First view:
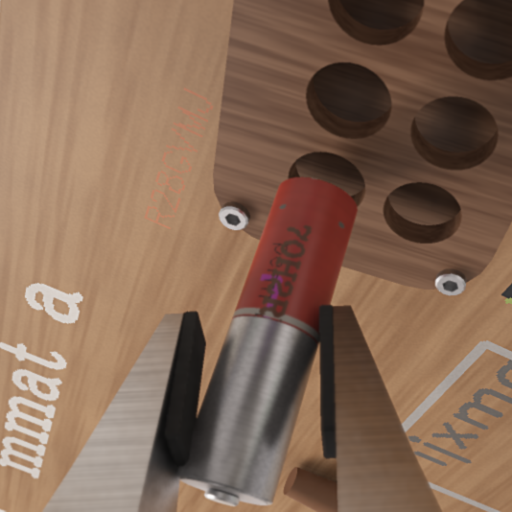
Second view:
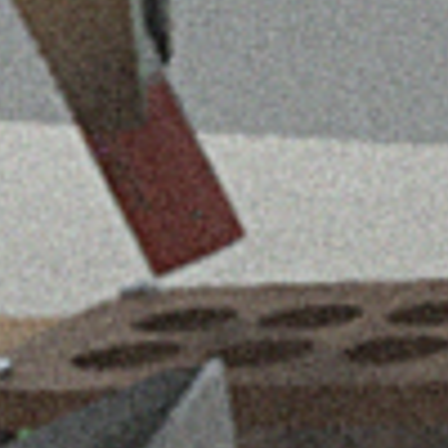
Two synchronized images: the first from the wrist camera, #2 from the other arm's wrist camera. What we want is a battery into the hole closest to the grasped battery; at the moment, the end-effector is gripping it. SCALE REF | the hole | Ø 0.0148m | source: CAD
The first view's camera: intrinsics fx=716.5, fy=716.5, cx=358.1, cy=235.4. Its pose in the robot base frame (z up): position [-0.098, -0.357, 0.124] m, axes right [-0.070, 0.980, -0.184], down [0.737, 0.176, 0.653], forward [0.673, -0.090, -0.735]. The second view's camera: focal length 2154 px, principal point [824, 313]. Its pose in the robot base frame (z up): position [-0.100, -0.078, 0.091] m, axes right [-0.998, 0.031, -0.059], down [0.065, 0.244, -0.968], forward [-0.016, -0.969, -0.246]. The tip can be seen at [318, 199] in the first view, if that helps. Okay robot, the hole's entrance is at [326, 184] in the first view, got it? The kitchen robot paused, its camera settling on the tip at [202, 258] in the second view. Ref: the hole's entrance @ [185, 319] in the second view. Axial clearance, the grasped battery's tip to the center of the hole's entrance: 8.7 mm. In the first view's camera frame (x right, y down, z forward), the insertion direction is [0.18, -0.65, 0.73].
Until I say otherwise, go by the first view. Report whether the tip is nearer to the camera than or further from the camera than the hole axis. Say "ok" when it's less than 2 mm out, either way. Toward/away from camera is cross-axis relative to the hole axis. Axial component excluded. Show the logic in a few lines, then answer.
The first view: tip at [318, 199], hole at [326, 184]
The second view: tip at [202, 258], hole at [185, 319]
Let g be the gap along the axis, d the offset away from the first view's camera, and s the offset to the right in the first view
s ≈ -0.5 mm
In the first view it looks 2.8 mm out along the axis: 0.64 g + 0.77 d = 2.8
In the second view it looks 8.2 mm out along the axis: 0.98 g + 0.11 d - 0.19 s = 8.2
Solving: g = 8.7 mm, d = -3.6 mm
So: Nearer
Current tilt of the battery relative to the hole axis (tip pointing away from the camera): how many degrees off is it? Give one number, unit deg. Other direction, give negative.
-21
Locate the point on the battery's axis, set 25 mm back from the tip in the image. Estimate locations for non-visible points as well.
[275, 331]
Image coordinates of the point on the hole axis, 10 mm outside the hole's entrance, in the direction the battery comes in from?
[314, 218]
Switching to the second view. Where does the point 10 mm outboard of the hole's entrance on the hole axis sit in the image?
[176, 251]
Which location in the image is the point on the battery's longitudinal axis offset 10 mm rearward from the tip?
[169, 194]
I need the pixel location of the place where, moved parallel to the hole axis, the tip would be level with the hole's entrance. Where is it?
[210, 318]
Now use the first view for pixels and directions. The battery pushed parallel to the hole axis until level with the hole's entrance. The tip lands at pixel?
[329, 169]
